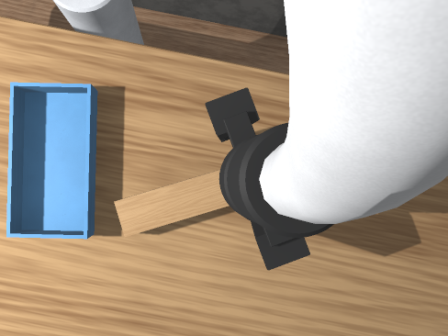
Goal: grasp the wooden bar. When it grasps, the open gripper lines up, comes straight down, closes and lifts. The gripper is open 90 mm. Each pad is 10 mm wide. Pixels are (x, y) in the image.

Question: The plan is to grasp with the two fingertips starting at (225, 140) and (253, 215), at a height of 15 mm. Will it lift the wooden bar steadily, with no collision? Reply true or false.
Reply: true
